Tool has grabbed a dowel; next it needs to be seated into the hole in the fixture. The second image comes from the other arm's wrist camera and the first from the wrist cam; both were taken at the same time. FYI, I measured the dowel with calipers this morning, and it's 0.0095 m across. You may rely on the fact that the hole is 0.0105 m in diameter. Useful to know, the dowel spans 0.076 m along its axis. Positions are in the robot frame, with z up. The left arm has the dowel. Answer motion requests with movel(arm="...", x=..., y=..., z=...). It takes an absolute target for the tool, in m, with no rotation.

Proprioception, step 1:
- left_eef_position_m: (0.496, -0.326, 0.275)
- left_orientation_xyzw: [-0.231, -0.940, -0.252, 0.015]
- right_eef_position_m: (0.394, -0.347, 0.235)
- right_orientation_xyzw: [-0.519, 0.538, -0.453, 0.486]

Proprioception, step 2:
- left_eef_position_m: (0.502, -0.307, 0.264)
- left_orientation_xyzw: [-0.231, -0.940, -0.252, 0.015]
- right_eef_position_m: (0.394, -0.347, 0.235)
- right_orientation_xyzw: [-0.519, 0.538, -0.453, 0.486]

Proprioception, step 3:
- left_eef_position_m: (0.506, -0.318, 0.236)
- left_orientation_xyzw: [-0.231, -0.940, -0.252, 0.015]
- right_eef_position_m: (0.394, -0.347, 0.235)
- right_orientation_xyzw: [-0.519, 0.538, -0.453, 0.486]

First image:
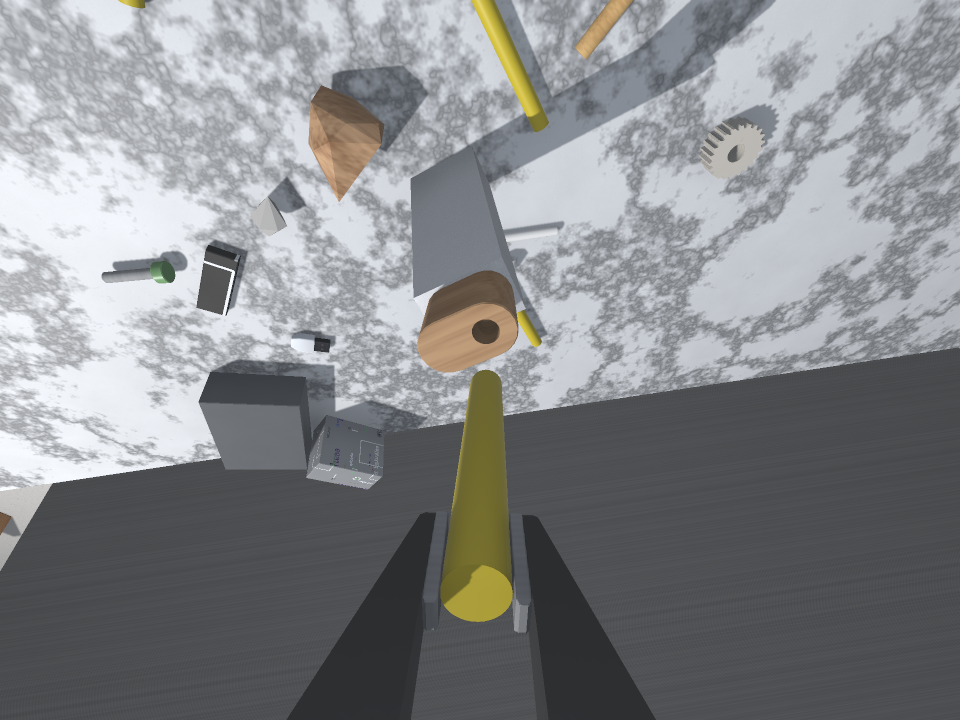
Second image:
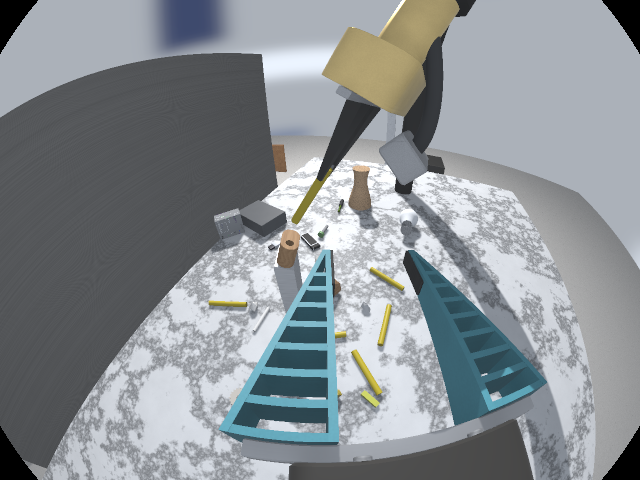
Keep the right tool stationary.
movel(arm="right", x=0.394, y=-0.347, z=0.235)
